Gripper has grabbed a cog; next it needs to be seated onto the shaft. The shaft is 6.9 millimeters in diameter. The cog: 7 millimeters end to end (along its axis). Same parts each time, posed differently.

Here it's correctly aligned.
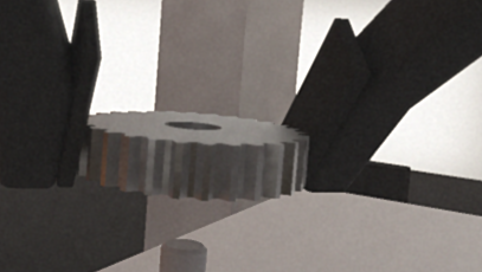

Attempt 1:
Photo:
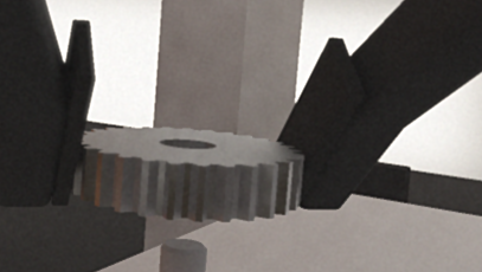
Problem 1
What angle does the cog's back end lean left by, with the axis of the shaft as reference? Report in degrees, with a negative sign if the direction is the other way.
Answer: 0.1
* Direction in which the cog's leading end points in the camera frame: [-0.07, 0.99, 0.09]
